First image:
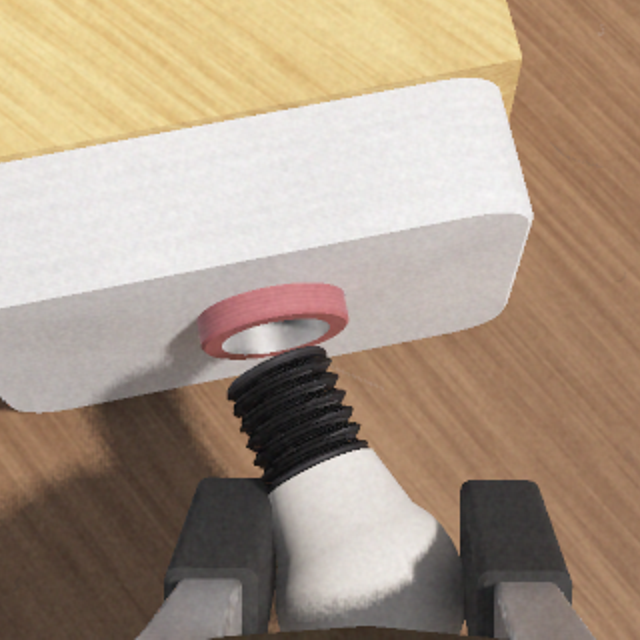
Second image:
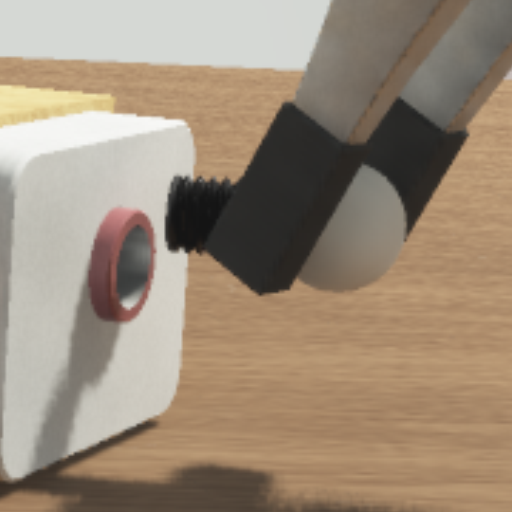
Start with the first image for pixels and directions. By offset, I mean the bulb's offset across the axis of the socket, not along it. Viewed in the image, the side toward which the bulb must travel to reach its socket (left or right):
Right
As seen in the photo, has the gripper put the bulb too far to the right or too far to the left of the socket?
It has put it too far to the left.
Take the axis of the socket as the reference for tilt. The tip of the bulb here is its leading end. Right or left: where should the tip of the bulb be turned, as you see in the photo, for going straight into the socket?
right
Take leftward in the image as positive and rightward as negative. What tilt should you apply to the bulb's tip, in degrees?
-13°
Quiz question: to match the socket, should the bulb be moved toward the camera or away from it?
Away from it
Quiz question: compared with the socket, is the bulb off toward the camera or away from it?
Toward it
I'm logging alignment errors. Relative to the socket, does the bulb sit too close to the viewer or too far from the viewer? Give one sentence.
It sits too close to the viewer.
